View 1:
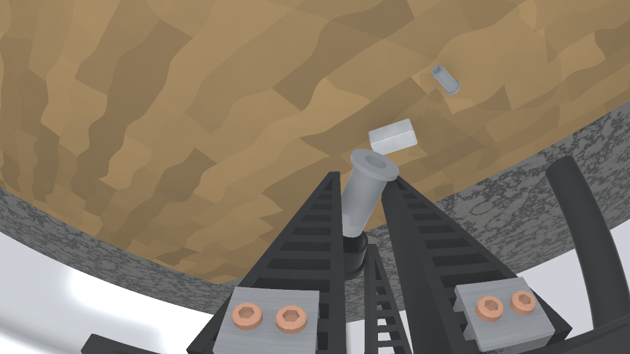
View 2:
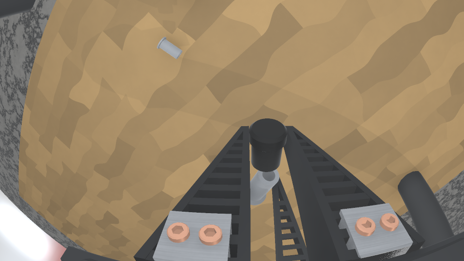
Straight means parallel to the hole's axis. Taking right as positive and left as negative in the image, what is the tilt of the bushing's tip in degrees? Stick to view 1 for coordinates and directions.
-13°

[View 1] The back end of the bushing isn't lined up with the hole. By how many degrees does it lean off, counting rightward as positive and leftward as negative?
+13°

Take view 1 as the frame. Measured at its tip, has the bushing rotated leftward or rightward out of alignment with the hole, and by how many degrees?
Leftward, 13°

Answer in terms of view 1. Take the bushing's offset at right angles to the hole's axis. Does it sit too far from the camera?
No.

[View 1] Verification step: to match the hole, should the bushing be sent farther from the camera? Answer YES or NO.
YES

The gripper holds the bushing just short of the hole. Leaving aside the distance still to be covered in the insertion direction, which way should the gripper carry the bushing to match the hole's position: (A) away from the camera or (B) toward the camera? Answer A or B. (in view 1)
A

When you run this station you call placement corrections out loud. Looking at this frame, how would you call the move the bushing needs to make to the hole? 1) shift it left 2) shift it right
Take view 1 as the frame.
2

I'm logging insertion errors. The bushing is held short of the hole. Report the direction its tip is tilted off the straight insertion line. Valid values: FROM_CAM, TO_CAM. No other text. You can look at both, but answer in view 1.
TO_CAM

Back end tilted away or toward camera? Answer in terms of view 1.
away
